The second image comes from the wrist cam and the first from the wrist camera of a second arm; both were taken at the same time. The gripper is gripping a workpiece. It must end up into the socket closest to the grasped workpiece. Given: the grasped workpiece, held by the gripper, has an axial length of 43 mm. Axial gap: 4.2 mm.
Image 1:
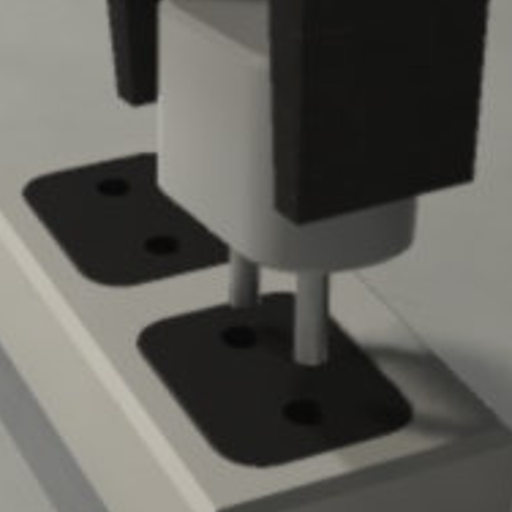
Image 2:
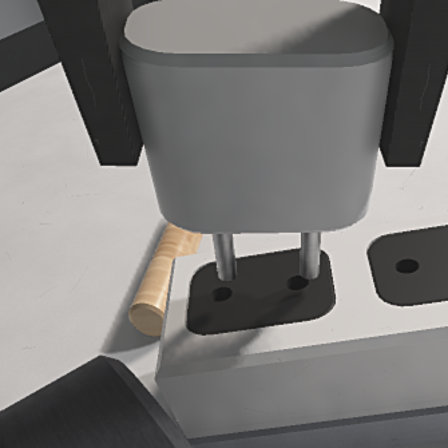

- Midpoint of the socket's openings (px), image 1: [271, 373]
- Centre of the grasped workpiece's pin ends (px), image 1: [275, 332]
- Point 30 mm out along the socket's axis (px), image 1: [283, 180]
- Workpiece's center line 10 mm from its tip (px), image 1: [278, 264]
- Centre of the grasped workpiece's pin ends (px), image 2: [268, 275]
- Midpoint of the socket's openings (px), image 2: [258, 288]
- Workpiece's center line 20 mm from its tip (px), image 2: [264, 186]
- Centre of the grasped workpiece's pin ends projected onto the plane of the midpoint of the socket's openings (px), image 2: [272, 291]
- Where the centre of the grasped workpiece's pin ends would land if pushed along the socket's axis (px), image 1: [274, 357]
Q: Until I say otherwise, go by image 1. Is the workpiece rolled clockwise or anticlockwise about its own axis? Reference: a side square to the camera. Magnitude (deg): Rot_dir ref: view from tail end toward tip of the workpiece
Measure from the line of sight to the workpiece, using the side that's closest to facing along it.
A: 29° anticlockwise
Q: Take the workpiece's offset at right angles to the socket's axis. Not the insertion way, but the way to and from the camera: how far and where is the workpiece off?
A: 4 mm too far from the camera
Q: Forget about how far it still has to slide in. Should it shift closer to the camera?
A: Yes
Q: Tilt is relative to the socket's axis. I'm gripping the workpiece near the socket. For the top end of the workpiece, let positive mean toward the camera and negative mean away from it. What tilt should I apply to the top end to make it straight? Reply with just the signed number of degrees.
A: 9
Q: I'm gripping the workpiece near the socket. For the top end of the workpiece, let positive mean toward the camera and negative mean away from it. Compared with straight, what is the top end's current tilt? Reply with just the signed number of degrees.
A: -9
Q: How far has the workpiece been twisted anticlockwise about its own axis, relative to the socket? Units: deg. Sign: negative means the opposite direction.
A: 0
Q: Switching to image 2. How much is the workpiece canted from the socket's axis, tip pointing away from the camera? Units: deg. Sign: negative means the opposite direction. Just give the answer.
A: 4
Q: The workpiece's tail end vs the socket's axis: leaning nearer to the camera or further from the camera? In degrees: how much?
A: 4° nearer
